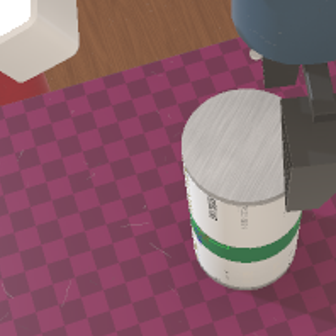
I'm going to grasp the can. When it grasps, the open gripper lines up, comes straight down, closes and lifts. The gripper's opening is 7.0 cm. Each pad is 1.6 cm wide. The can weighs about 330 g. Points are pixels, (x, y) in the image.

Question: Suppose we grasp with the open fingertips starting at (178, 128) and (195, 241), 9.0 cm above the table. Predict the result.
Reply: It slips out as the fingers close.
